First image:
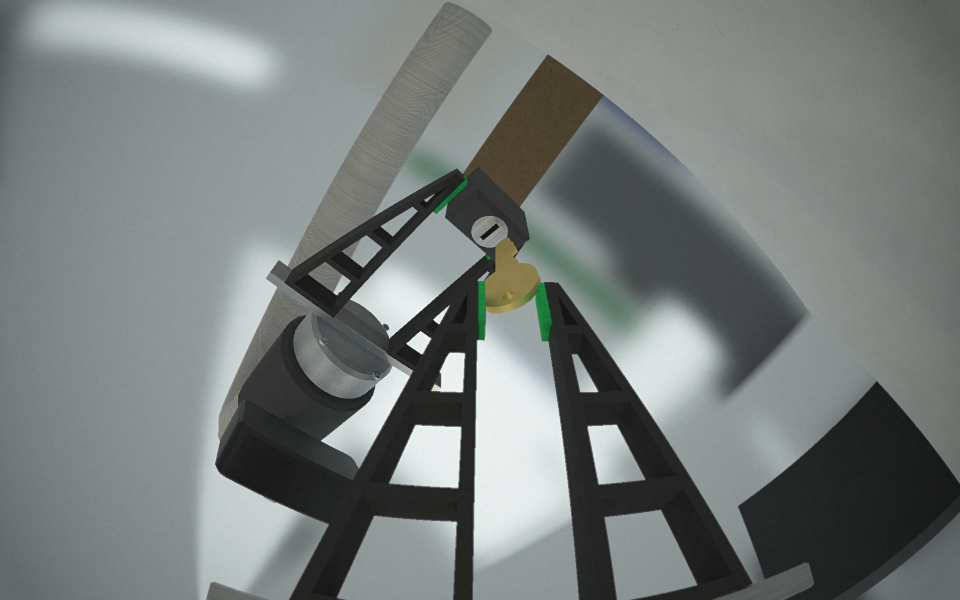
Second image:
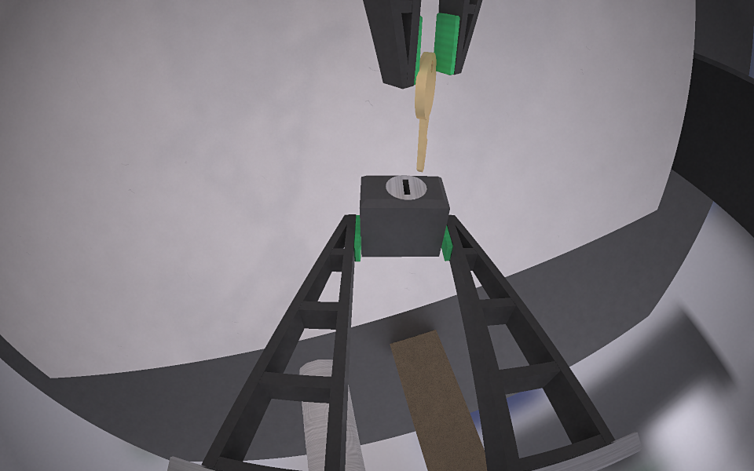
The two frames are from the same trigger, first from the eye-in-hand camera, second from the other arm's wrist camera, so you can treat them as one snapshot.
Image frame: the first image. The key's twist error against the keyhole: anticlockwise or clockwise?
The twist error is clockwise.
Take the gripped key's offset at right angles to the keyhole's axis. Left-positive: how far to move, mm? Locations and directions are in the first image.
6.6 mm
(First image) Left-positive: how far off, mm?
-6.6 mm
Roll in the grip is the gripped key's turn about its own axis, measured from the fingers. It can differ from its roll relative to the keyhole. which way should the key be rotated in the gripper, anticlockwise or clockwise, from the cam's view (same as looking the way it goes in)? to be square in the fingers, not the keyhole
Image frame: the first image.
clockwise
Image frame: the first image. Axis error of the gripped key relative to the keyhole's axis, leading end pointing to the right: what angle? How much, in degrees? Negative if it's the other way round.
1.1
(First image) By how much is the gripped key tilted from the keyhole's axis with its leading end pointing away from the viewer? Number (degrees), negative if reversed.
1.2
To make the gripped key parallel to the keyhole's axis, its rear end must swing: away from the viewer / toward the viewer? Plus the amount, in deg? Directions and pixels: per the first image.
1.2° away
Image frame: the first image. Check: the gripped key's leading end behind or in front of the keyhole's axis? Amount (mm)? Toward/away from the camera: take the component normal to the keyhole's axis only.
1.6 mm behind
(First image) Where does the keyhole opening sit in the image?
[489, 231]
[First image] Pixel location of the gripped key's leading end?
[506, 240]
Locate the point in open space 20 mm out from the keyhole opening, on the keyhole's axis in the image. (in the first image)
[490, 258]
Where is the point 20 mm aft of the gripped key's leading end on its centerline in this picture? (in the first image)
[507, 267]
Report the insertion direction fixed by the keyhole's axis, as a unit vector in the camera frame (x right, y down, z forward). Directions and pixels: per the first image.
[0.02, -0.62, 0.78]
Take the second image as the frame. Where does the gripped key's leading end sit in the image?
[420, 169]
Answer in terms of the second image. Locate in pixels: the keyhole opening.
[406, 186]
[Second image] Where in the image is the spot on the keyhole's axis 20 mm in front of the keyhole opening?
[410, 138]
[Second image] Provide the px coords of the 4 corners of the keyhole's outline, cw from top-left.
[402, 179], [408, 179], [410, 194], [404, 194]
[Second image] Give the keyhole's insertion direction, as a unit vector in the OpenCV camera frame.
[0.00, 0.70, 0.71]
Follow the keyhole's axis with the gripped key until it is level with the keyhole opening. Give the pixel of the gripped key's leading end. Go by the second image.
[419, 180]
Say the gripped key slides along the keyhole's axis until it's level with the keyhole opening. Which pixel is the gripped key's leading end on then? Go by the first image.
[505, 234]
